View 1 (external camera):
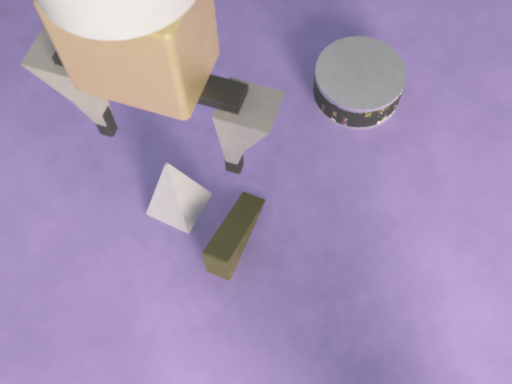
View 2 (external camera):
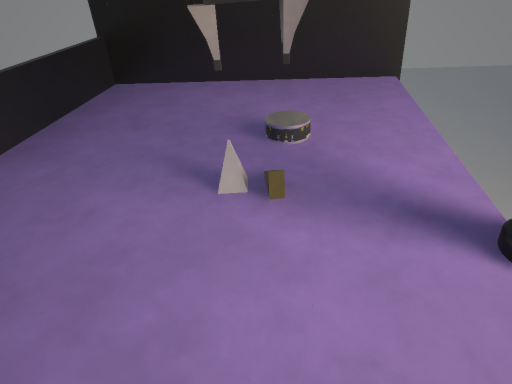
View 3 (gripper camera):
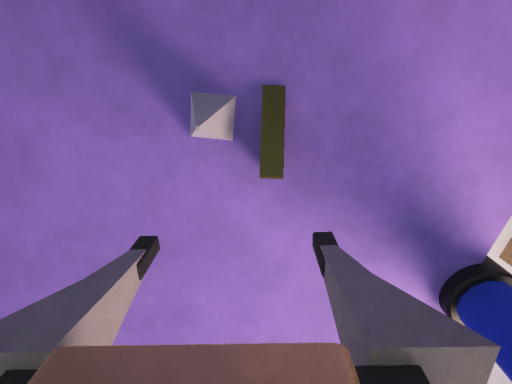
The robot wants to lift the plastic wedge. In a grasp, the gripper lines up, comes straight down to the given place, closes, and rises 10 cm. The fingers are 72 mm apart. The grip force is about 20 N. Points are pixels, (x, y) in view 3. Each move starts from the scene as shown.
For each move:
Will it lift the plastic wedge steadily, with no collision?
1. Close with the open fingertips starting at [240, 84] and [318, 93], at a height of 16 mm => No.
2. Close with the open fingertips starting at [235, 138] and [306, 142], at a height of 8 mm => No.
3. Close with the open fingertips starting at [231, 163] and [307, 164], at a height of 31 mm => Yes.
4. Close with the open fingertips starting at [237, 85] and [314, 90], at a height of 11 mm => No.
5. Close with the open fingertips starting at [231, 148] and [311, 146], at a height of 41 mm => No.
